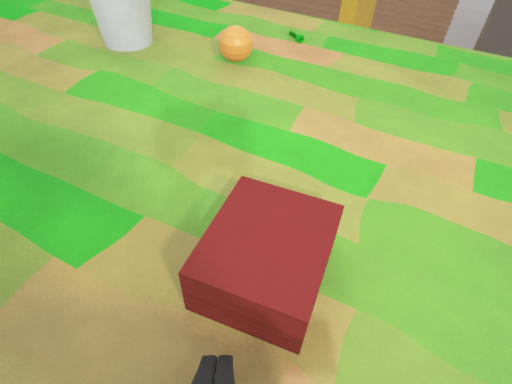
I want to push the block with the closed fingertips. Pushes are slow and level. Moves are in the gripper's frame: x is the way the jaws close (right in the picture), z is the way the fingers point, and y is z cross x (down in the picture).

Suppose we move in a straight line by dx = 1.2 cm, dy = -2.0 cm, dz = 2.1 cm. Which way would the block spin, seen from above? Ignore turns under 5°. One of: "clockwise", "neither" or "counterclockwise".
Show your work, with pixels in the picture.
The push goes from (217, 374) to (247, 308).
In the picture, it goes mostly up.
The center of mass is at (267, 255). Projected to the push's height, it's at (266, 264).
The push's line passes through the center of mass.
Pushing up, through the center of mass, slides it with almost no turn.
Answer: neither
